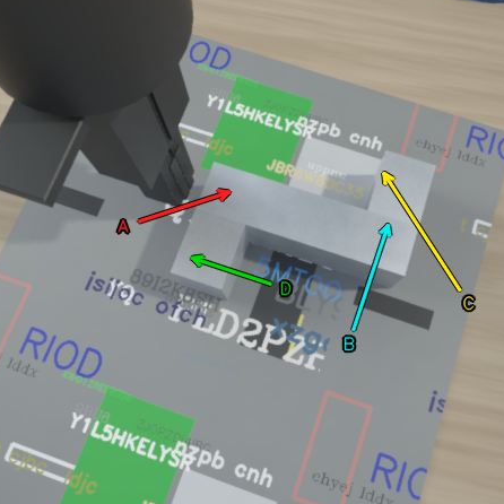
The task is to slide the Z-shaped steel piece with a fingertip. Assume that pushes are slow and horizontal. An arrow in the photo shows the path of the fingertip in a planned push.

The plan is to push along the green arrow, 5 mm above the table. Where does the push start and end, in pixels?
From (270, 283) to (192, 258)

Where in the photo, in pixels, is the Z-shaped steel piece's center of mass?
(305, 227)

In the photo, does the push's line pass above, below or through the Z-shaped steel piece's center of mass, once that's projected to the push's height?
Below it

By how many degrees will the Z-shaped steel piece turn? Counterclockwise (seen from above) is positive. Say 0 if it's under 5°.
-15
